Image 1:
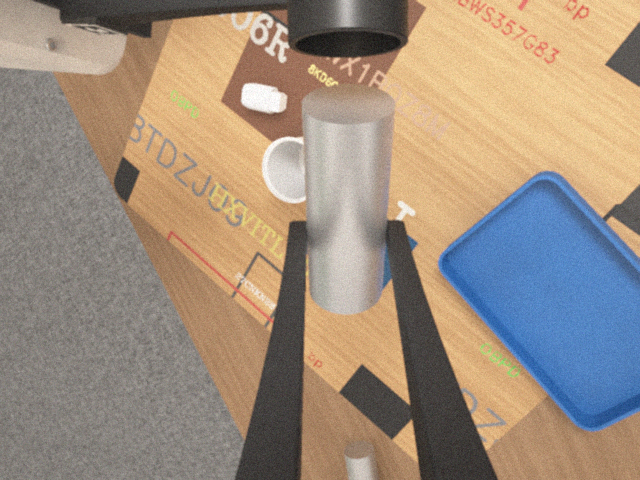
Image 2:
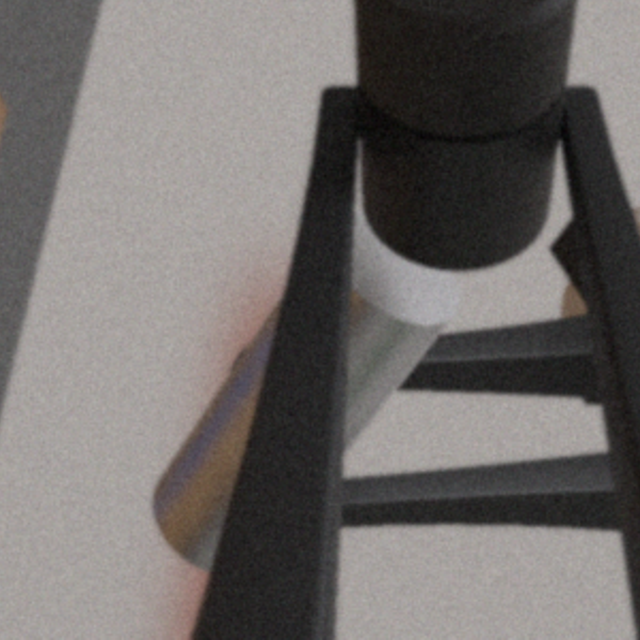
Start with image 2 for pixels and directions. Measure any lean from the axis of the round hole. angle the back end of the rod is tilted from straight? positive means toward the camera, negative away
+15°
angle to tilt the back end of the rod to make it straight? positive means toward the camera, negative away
-15°
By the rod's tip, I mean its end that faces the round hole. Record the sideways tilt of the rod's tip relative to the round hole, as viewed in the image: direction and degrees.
Right, 30°
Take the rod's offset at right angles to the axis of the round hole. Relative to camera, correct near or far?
Far
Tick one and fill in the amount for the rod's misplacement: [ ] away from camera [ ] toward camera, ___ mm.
Toward camera, 4.2 mm
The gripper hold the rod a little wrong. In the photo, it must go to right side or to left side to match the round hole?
Right side
